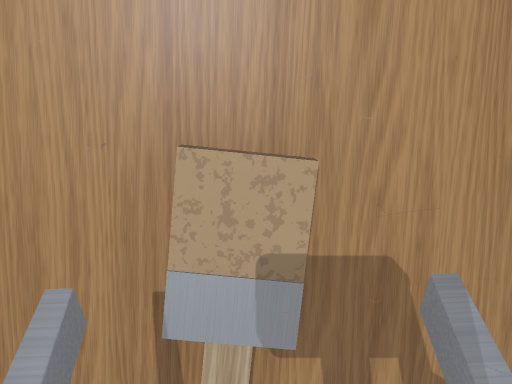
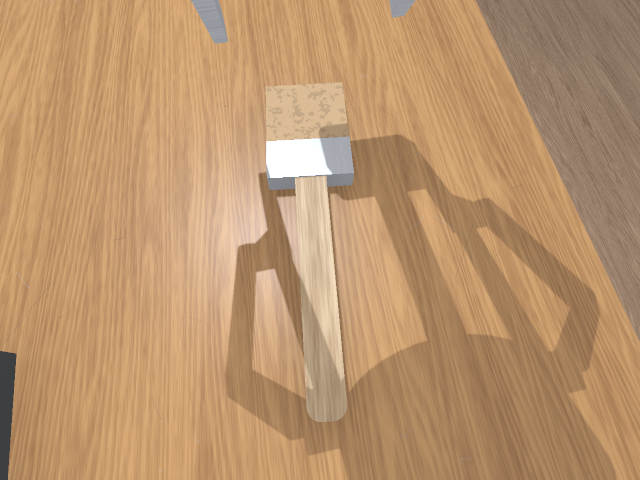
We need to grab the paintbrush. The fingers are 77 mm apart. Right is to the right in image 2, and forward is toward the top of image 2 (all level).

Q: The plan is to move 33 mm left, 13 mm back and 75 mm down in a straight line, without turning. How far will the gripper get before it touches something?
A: About 71 mm
